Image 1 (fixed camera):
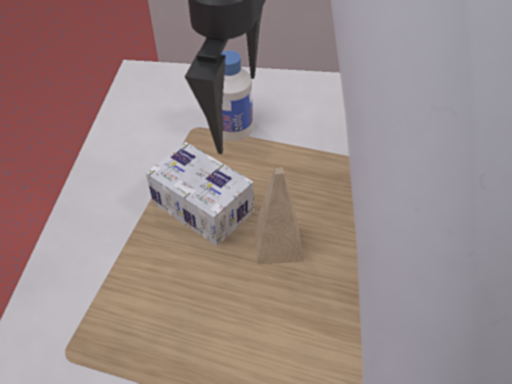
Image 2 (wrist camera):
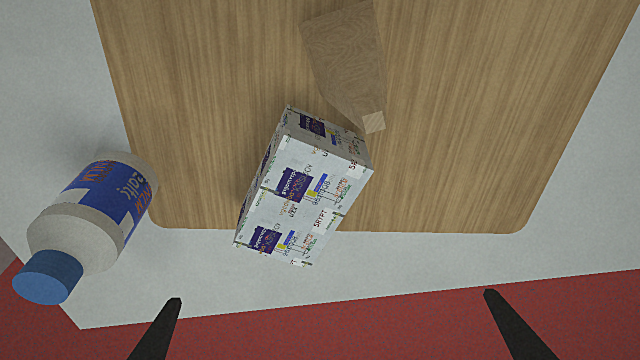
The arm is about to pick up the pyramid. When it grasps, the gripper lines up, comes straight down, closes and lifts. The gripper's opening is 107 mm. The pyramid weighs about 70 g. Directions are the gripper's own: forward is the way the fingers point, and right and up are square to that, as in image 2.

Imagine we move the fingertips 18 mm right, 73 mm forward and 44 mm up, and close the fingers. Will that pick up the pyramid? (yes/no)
yes

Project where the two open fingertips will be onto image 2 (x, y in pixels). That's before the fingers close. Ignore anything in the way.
[248, 99] and [481, 98]
